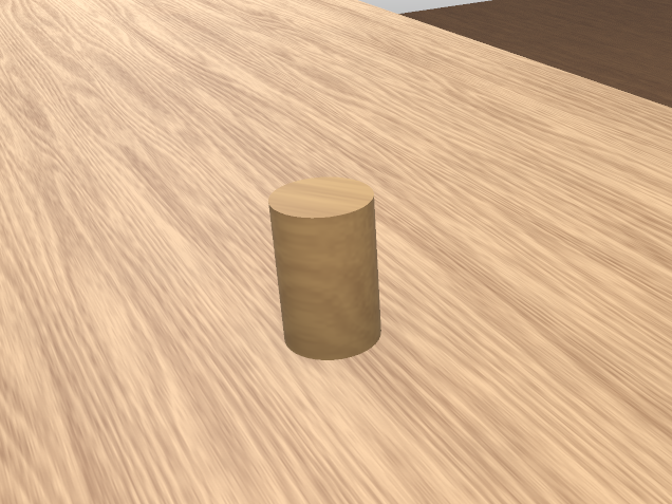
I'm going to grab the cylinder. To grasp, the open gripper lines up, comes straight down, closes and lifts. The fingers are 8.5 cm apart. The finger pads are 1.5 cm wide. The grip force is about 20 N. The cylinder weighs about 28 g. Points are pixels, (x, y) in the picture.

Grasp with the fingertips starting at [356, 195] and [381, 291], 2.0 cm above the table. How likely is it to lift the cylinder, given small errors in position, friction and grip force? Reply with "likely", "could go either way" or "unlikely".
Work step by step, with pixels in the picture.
Way in: a finger hits the cylinder at [353, 205].
Answer: unlikely
